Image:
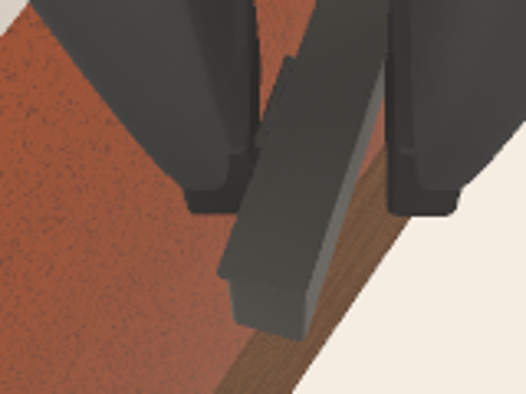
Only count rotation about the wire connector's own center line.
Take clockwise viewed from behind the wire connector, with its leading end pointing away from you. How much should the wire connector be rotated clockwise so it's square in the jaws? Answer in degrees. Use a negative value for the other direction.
-16
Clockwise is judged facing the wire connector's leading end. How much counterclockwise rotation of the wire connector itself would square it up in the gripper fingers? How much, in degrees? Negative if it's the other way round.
-16
